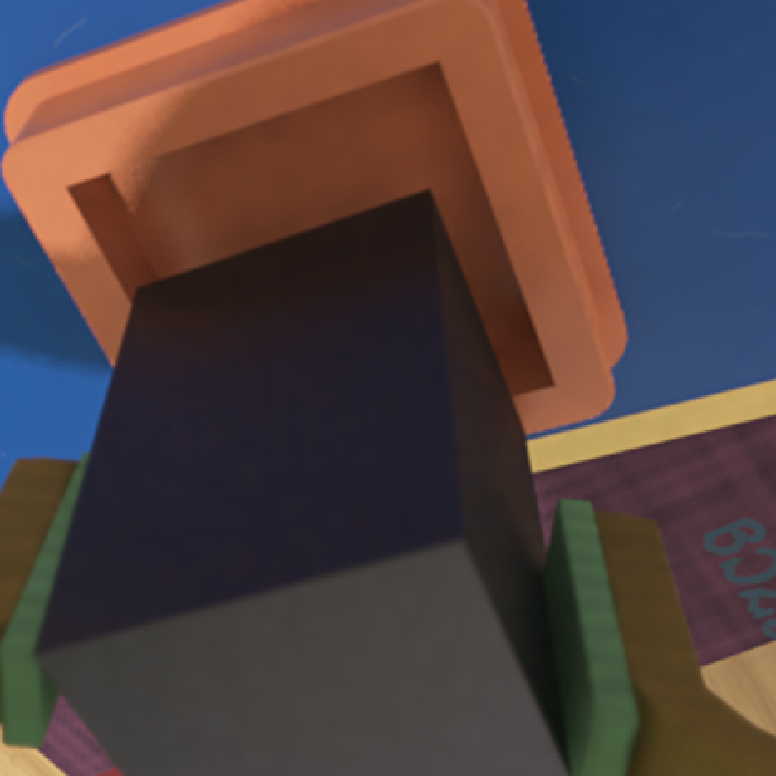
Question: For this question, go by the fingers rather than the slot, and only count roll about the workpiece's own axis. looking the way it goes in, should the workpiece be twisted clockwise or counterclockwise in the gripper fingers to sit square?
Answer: clockwise

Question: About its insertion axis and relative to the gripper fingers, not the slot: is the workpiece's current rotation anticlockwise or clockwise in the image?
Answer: anticlockwise

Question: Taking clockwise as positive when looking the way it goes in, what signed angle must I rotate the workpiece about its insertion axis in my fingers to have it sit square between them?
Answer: 26°

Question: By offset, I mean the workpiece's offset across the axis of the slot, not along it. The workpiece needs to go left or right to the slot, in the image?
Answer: Left

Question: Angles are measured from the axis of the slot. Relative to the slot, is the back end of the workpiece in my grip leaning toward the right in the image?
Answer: Yes

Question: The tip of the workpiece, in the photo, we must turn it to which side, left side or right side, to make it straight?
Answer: right

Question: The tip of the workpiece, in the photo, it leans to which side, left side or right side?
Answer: left

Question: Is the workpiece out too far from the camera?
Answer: Yes

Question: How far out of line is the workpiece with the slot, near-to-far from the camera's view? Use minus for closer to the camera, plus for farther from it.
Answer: +6.3 mm

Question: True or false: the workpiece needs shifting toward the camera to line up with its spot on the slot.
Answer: True
